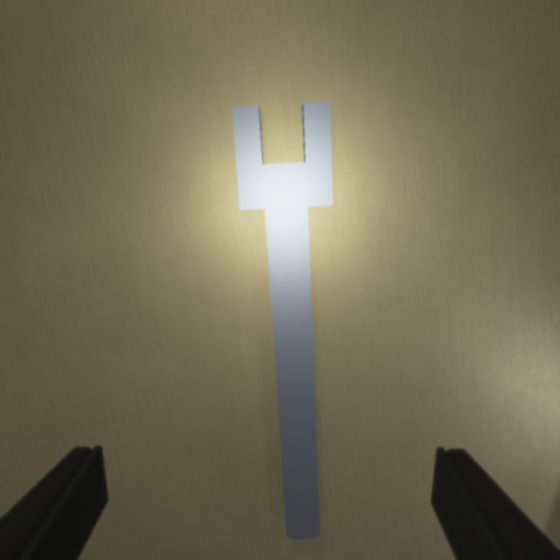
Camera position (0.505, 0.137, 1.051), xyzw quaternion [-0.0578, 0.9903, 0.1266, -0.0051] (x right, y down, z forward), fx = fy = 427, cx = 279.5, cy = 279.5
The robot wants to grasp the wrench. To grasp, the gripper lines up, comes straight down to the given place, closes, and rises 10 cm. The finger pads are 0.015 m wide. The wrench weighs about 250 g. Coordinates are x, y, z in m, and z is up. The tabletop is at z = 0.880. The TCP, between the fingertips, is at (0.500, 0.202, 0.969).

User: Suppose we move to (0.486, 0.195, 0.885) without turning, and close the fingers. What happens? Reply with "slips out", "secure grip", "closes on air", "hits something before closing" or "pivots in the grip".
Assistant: secure grip

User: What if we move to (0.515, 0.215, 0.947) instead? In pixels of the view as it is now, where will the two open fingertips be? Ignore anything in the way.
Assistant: (83, 451) and (344, 453)

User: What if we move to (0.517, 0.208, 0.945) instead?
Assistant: (82, 422) and (341, 423)
